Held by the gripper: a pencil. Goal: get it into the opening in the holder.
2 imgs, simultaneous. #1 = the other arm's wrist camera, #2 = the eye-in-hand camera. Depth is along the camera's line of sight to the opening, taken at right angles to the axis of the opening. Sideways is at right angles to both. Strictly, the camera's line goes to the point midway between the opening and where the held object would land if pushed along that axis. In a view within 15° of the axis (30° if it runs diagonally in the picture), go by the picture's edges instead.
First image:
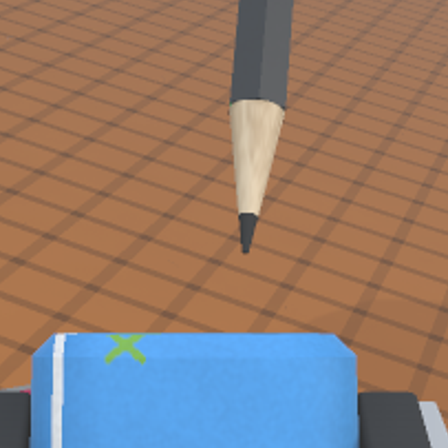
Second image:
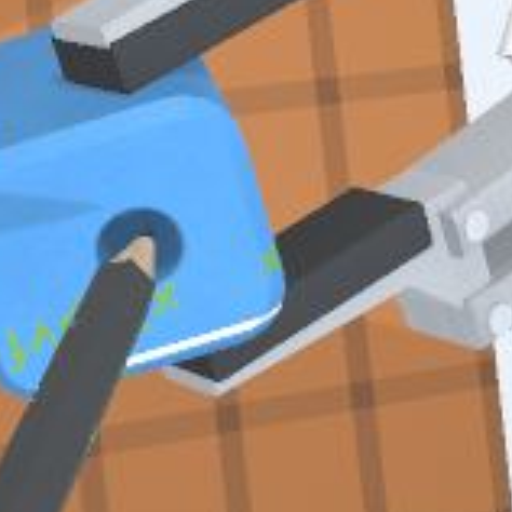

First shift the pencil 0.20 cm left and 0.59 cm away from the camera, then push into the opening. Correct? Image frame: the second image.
Not yet. Swing the pencil's tail end 17° right and 7° away from the camera, pivoting on its leading end. Then make that move, and push it straight in.
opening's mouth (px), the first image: (193, 333)
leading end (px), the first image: (245, 252)
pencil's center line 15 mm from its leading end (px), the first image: (255, 132)
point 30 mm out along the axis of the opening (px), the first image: (192, 73)
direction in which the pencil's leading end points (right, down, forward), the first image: [-0.10, 0.87, -0.49]
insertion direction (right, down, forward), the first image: [0.00, 0.98, -0.22]
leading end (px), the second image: (150, 231)
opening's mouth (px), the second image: (140, 249)
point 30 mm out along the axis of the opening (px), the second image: (176, 356)
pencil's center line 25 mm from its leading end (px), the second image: (111, 314)
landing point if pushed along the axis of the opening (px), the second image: (140, 203)
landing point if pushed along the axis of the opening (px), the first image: (246, 333)
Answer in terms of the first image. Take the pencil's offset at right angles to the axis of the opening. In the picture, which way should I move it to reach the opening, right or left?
left
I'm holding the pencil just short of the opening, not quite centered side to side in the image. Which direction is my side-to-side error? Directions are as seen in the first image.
Rightward.
